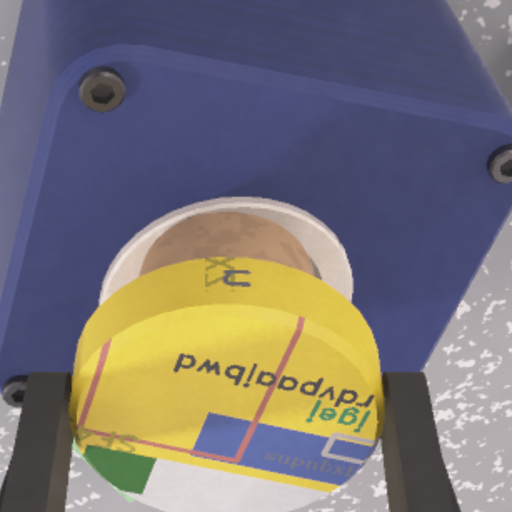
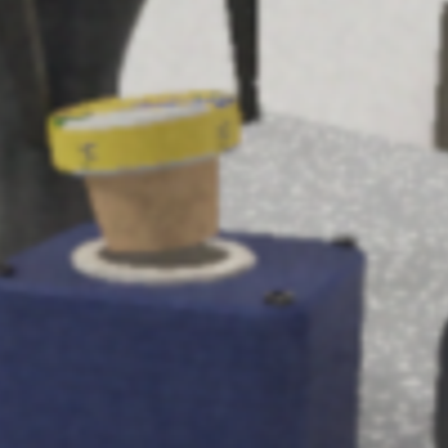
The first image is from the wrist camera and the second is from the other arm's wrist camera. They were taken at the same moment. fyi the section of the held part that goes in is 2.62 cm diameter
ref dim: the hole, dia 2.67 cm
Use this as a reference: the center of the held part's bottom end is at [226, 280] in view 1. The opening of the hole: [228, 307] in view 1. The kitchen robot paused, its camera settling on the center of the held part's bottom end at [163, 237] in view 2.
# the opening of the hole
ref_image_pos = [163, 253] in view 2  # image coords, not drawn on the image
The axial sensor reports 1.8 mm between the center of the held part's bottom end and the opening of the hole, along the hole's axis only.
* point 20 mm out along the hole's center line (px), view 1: [252, 414]
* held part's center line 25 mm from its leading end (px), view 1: [226, 421]
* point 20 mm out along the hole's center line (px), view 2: [163, 150]
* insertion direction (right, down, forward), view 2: [-0.04, 0.94, 0.35]
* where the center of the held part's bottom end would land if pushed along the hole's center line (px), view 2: [163, 246]
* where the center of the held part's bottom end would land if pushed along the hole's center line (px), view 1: [224, 271]

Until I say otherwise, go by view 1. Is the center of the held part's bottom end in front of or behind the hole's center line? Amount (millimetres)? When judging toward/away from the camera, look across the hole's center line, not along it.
in front, 6.5 mm

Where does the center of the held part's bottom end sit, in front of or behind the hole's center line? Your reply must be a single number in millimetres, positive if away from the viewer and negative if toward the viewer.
-6.5

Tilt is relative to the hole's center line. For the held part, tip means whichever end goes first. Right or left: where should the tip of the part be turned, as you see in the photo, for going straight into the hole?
left

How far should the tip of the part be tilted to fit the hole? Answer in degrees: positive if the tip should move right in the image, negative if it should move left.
-8.4°

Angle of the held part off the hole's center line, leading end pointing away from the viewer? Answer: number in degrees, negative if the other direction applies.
+1.4

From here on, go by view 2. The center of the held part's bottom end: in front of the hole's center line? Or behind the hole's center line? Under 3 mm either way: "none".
behind

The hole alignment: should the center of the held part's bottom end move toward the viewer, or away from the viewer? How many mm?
toward, 6.5 mm
